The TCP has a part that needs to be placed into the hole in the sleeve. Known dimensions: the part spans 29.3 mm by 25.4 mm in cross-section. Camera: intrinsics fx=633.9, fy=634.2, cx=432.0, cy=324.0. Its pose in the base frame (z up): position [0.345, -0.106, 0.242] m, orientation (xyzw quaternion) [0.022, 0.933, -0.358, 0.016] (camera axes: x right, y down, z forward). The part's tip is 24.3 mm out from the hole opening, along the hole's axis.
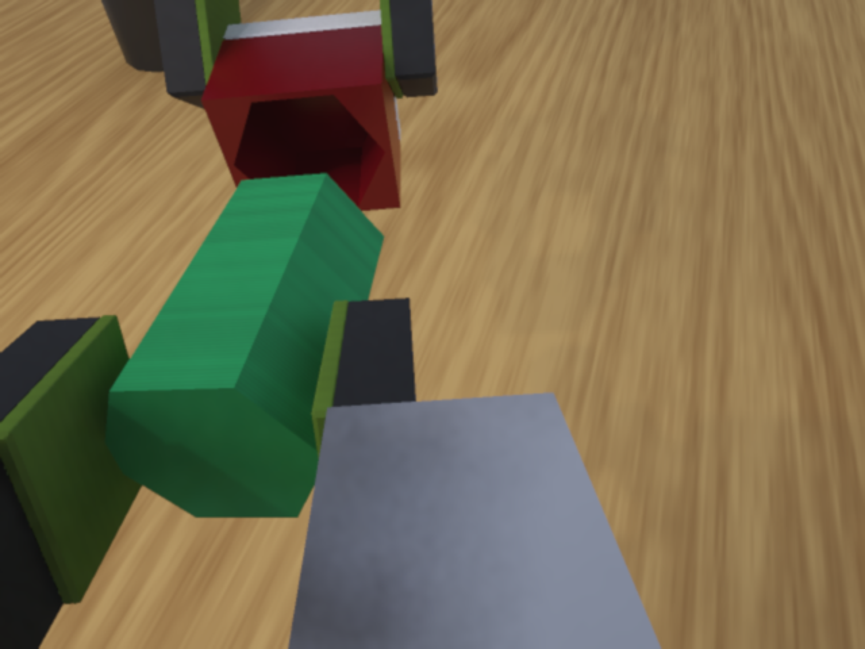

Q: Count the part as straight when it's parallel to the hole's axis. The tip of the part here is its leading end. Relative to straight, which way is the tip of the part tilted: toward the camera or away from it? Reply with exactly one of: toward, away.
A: away
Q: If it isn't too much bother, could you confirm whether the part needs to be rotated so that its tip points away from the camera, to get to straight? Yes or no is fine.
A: No
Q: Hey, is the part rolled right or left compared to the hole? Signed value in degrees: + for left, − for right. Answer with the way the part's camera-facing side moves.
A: 3.2
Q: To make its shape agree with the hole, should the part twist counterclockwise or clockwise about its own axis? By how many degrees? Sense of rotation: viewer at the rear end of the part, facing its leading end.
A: 3.2 degrees clockwise
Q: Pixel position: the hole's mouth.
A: x=309, y=158
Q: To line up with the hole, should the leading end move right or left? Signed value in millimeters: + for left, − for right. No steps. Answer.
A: 1.2
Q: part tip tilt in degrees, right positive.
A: 8.9
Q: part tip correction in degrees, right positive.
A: -8.9
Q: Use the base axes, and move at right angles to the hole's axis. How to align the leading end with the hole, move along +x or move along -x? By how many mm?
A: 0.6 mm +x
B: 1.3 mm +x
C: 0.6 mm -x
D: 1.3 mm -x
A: B
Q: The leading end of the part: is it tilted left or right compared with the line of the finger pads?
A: right
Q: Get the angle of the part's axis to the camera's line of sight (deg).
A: 37.8
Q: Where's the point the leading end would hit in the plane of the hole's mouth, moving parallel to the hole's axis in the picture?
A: x=315, y=157
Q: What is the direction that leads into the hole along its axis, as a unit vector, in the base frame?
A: [0.00, -1.00, 0.05]
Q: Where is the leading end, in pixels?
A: x=303, y=241
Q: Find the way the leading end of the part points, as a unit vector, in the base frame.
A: [-0.11, -0.99, -0.11]
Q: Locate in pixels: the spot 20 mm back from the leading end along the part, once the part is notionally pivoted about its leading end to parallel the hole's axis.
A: x=291, y=329
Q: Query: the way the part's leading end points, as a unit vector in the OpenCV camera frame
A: [0.09, -0.66, 0.74]
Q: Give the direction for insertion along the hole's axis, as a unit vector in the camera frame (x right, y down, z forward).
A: [-0.03, -0.77, 0.63]
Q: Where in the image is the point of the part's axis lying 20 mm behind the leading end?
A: x=273, y=314
